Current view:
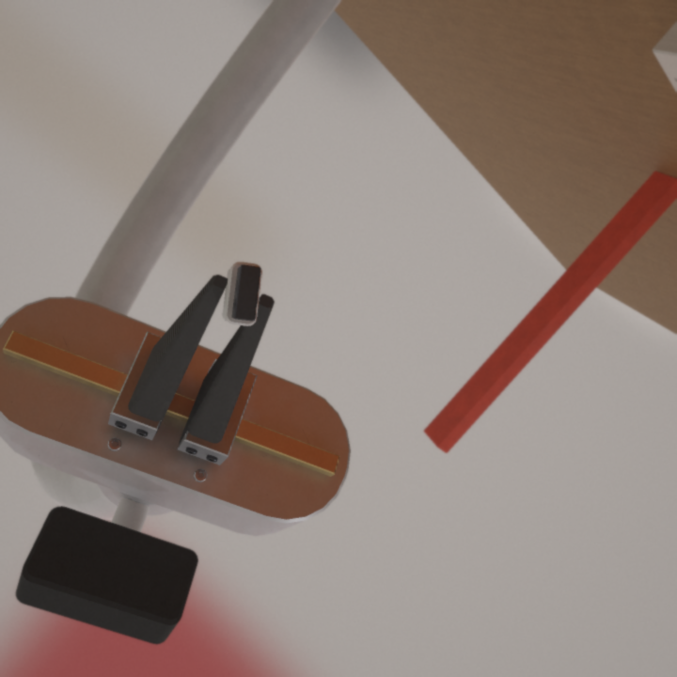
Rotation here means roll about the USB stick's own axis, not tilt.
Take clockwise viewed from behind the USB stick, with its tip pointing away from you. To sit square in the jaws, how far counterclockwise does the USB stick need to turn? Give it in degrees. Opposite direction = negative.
16
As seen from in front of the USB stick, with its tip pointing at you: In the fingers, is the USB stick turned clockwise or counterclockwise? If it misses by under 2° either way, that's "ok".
Counterclockwise
